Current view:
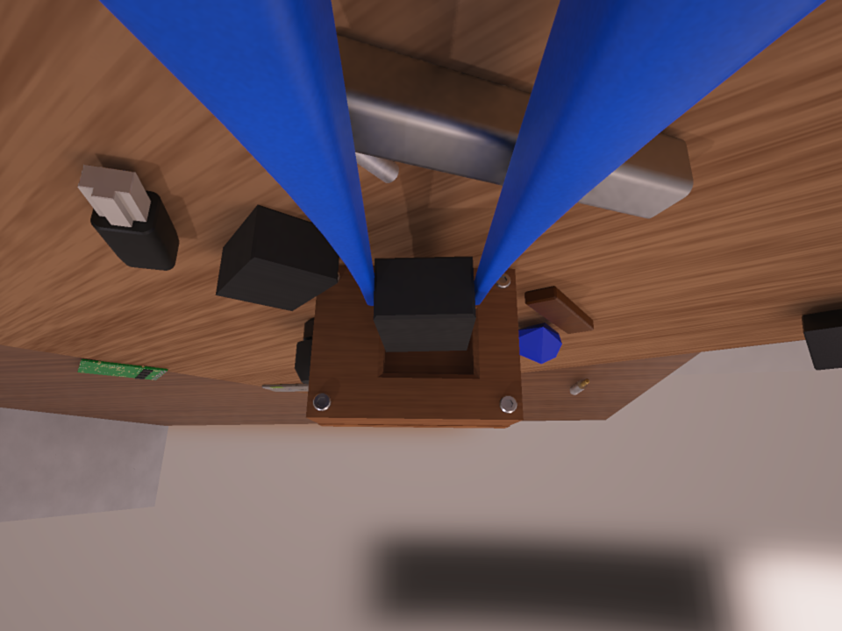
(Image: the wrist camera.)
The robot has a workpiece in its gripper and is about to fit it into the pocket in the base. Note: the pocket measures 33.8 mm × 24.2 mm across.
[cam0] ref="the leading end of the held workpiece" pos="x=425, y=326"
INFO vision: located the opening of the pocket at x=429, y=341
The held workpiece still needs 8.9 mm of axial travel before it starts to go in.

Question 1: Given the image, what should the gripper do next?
Swing the workpiece's back end 2.8° right, pivoting on its leading end. Shift the workpiece 3 mm toward the camera. Then guide it straight in.
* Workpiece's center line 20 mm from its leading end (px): x=425, y=308
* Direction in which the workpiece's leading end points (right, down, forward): [0.01, 0.31, 0.95]
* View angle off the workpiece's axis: 16.8°
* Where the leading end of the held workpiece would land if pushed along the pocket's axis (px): x=425, y=333
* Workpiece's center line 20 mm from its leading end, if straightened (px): x=428, y=308
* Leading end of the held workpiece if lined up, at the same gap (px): x=430, y=334
